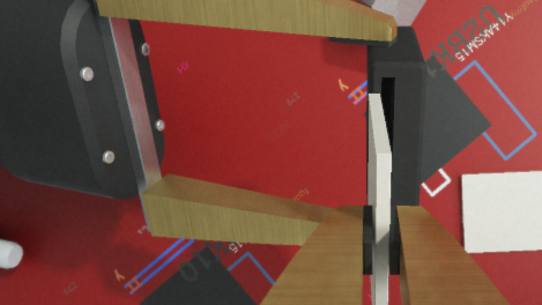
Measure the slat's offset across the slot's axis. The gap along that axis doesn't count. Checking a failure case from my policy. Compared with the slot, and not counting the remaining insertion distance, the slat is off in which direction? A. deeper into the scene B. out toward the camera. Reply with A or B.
B
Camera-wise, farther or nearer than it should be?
Nearer
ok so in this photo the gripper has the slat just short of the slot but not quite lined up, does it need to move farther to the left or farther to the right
farther to the right
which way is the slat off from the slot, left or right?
left
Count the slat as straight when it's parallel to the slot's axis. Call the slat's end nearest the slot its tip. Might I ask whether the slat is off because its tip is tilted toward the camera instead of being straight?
No
